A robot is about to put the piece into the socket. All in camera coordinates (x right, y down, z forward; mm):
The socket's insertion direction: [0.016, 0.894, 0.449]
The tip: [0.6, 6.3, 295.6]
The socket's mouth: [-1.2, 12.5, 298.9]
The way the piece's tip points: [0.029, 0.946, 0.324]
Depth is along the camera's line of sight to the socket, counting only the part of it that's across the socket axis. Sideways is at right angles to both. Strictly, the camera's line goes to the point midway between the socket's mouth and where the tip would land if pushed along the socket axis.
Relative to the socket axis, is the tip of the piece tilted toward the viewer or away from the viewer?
Toward
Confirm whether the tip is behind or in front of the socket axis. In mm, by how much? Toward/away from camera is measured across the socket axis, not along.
0 mm
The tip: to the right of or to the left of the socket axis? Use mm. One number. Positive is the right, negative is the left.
+2
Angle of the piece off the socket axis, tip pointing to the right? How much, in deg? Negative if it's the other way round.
+0.7
